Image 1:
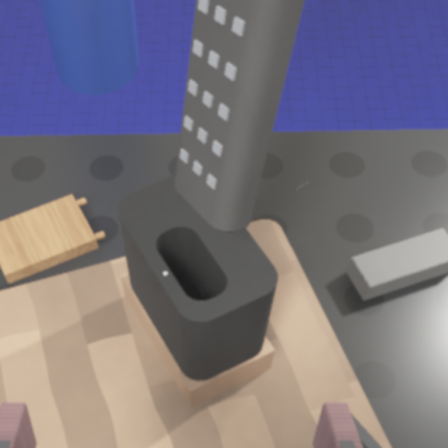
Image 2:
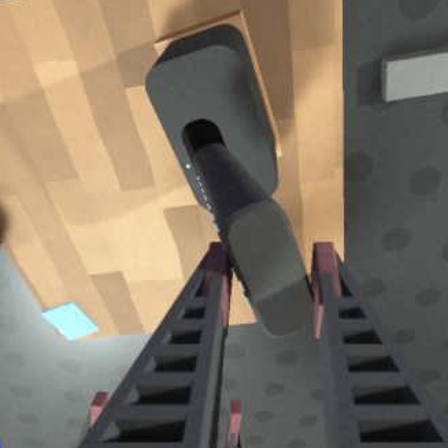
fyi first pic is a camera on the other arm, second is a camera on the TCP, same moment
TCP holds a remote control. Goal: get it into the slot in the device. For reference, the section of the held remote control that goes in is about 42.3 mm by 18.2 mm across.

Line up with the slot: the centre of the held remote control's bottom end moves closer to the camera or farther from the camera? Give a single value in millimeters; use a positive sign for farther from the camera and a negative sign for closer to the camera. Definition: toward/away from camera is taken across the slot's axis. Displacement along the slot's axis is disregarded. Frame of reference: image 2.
2.2
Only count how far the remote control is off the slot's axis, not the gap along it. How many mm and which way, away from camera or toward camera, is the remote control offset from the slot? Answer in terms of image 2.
2.2 mm toward the camera.
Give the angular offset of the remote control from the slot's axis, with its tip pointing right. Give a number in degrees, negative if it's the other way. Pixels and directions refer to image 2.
-8.1
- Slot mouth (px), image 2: (210, 159)
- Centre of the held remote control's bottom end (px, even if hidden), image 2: (222, 185)
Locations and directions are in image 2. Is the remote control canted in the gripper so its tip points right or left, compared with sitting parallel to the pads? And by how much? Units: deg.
Left, 13.1°
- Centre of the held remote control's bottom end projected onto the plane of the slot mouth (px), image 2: (226, 158)
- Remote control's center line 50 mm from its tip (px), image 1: (235, 68)
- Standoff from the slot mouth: 32.0 mm
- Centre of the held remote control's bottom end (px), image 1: (210, 206)
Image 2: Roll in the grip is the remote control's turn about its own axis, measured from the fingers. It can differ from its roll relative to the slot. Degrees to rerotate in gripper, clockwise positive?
+19.2°
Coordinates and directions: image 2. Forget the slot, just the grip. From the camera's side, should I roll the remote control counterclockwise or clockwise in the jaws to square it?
clockwise
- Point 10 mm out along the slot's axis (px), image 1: (190, 247)
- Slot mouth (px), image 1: (190, 262)
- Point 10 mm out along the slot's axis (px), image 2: (209, 166)
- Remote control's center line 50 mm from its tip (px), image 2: (237, 212)
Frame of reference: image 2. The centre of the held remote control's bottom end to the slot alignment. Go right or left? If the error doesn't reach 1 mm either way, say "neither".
Left
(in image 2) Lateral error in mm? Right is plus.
8.4 mm
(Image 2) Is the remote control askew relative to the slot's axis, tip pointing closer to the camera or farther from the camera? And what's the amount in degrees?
Farther, 16.8°
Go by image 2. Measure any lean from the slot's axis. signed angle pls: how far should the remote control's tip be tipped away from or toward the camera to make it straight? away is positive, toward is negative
-16.8°
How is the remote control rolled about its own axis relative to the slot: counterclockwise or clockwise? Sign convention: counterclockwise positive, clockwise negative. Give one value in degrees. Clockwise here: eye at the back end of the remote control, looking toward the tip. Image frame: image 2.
0.9
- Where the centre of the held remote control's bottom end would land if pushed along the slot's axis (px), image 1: (208, 258)
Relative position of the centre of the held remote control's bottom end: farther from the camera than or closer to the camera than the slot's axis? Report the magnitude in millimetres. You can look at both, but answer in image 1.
Farther, 2.1 mm
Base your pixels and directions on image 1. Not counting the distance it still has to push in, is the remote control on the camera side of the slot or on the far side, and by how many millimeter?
On the far side, 2.1 mm.
